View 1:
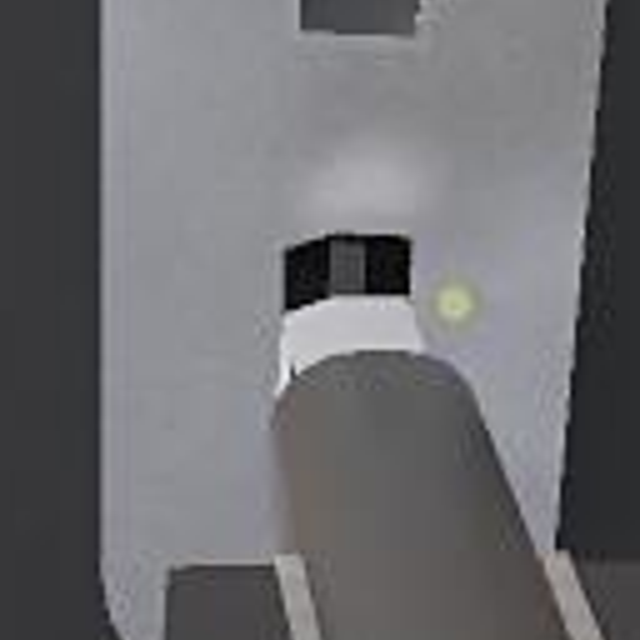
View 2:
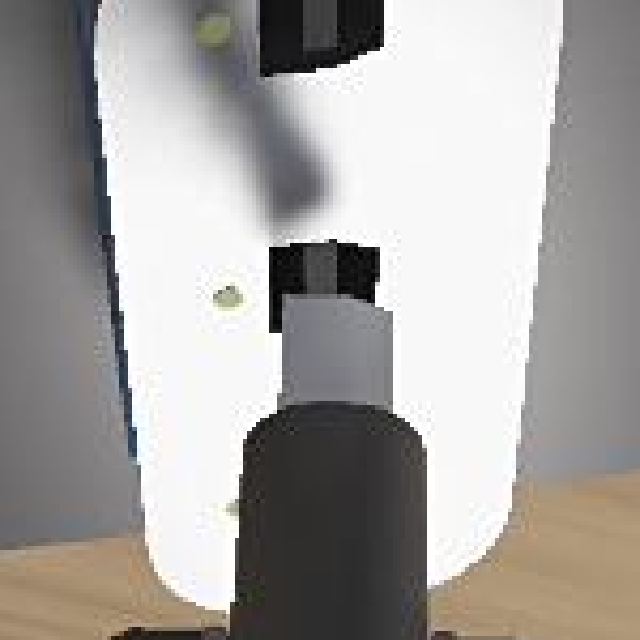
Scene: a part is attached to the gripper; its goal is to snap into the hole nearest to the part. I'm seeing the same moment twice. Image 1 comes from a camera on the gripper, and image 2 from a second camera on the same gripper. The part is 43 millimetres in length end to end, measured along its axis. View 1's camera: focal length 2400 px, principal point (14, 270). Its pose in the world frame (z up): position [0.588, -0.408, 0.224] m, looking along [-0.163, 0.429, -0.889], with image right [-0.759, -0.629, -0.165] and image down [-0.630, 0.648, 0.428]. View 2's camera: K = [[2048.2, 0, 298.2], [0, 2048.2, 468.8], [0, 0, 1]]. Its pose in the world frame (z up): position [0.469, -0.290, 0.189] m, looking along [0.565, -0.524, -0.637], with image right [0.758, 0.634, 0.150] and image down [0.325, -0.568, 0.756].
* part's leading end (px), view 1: (340, 354)
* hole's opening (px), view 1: (345, 295)
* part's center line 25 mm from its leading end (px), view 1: (408, 587)
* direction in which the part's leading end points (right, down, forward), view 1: [-0.02, -0.44, 0.90]
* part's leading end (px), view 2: (337, 336)
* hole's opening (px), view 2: (323, 285)
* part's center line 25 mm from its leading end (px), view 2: (329, 636)
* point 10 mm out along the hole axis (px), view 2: (347, 389)
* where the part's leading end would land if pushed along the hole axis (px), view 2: (323, 274)
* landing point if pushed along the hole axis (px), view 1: (344, 310)
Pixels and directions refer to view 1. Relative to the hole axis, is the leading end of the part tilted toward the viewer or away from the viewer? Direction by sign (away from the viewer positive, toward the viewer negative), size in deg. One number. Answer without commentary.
0
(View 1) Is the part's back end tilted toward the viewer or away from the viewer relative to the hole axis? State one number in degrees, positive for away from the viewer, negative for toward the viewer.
0
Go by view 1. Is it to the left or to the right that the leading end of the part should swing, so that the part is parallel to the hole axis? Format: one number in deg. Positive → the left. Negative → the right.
-10
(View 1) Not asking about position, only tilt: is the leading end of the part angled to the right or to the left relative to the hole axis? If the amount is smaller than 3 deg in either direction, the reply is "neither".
left
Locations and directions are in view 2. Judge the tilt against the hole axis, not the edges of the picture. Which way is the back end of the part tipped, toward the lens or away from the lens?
Toward the lens
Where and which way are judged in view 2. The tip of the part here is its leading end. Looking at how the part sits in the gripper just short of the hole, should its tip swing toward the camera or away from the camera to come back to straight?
Its tip should swing 2° toward the camera.
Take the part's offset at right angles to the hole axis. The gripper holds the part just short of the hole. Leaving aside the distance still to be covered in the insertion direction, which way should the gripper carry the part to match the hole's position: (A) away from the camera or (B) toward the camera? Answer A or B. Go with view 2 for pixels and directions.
A
